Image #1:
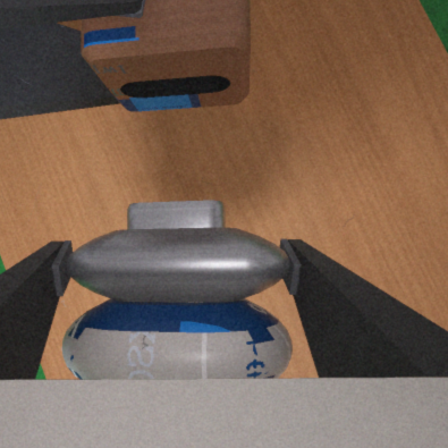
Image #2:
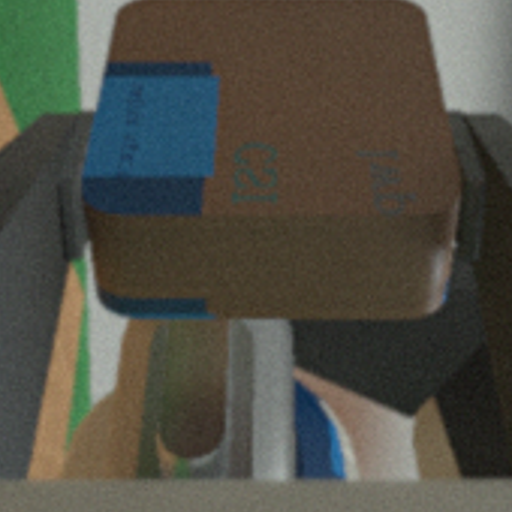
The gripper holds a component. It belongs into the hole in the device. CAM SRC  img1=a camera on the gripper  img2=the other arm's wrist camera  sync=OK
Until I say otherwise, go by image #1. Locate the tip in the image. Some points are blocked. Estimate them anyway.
(175, 203)
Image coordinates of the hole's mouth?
(174, 87)
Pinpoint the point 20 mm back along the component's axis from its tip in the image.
(176, 279)
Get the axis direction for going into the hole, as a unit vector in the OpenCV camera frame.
[-0.01, -1.00, 0.07]
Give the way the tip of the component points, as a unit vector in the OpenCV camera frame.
[-0.01, -1.00, 0.07]
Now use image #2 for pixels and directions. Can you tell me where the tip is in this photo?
(196, 373)
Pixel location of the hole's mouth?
(259, 206)
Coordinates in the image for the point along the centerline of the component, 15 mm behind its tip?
(200, 442)
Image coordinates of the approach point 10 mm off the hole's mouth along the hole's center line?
(259, 267)
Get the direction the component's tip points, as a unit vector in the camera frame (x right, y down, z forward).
[0.00, -0.79, -0.61]
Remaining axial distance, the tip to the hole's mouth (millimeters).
28 mm
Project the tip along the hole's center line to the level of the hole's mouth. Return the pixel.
(185, 214)
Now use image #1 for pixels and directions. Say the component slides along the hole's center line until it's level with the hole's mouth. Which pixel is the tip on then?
(174, 100)
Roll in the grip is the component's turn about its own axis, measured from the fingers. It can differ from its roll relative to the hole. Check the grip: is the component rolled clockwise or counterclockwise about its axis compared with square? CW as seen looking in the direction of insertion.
Counterclockwise
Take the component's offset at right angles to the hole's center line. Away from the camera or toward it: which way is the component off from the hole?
away
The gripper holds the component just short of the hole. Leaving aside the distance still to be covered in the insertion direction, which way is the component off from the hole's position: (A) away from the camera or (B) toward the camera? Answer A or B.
A
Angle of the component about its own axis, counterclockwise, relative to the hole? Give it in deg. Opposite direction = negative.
0.0
